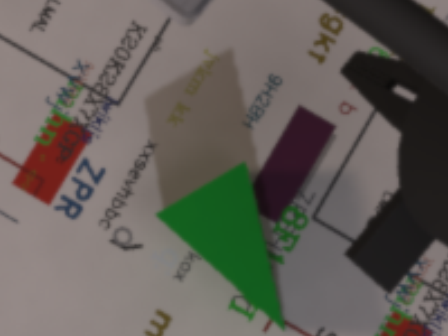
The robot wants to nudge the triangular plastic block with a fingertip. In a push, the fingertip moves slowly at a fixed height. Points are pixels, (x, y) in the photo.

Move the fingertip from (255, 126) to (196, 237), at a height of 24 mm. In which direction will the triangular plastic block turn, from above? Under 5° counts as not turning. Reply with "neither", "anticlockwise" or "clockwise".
anticlockwise
